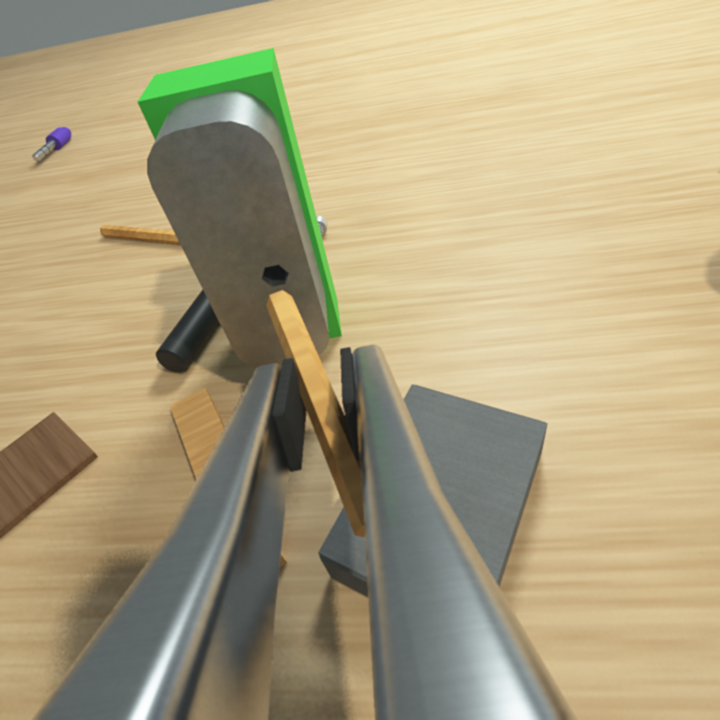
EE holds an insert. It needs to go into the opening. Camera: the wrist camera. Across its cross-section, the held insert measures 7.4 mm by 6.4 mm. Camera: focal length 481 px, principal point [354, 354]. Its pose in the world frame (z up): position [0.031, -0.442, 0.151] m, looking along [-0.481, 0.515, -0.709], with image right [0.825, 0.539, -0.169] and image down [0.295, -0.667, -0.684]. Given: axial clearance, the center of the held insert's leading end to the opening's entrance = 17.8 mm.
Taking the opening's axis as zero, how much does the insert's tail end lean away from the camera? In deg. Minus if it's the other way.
1
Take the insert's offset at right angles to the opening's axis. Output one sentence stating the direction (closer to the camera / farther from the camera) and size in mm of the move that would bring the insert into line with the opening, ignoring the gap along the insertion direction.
Move it 4.5 mm farther from the camera.
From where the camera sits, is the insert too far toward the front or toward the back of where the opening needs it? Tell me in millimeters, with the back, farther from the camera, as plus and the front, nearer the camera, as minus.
-4.5 mm
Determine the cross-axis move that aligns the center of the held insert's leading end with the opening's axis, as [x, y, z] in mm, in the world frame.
[-2.0, -1.6, -3.9]
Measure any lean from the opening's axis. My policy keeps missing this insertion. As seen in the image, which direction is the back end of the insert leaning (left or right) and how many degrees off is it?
Right, 15 degrees
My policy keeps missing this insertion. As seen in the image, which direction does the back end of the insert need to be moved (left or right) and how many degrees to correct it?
Left, 15 degrees
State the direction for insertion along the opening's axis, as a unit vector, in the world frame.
[-0.63, 0.78, 0.00]
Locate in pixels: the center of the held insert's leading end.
[279, 301]
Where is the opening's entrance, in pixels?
[275, 275]
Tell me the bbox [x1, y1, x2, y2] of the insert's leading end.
[266, 290, 291, 310]
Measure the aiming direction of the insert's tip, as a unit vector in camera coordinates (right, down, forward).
[-0.36, -0.70, 0.62]
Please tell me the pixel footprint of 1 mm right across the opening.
3.3
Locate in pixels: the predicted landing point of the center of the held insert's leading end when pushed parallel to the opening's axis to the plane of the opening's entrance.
[279, 263]
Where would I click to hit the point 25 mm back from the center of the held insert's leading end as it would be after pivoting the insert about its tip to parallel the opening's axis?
[278, 367]
